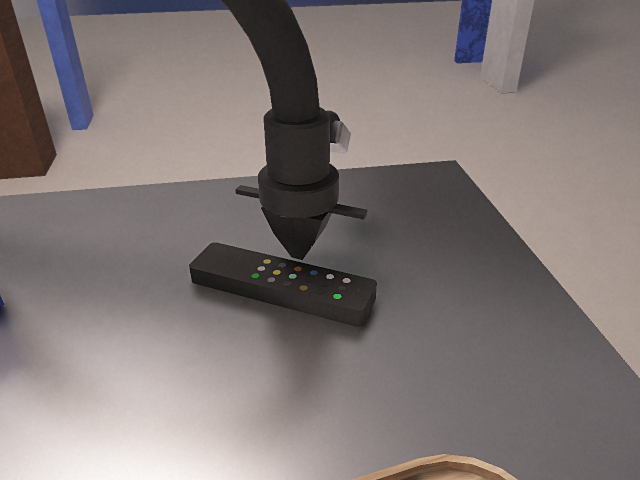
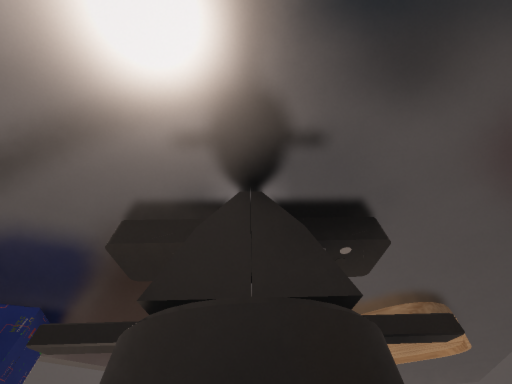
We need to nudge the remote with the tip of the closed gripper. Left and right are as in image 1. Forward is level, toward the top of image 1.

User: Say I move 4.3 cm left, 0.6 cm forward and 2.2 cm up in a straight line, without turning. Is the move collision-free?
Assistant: Yes.
